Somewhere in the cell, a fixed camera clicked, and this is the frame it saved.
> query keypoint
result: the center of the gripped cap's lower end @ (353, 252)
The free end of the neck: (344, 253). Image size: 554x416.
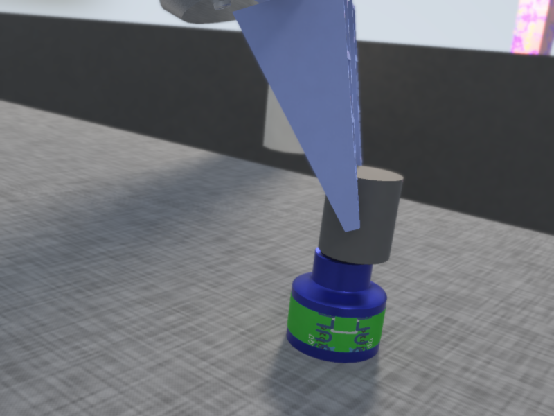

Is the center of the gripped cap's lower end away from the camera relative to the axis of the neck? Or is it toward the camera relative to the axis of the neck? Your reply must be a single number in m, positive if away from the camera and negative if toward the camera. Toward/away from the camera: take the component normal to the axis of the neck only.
-0.0018
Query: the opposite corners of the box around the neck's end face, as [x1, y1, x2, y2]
[315, 244, 373, 263]
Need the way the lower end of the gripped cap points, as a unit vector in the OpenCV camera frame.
[-0.12, 0.96, 0.25]
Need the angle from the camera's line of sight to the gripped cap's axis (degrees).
73°
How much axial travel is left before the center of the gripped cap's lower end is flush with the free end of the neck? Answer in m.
0.0015 m
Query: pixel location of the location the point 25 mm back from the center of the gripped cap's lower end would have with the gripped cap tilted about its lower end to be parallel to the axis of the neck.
(363, 178)
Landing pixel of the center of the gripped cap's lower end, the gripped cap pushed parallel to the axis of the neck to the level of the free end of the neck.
(352, 256)
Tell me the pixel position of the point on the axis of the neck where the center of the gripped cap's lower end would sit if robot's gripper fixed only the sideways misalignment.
(345, 249)
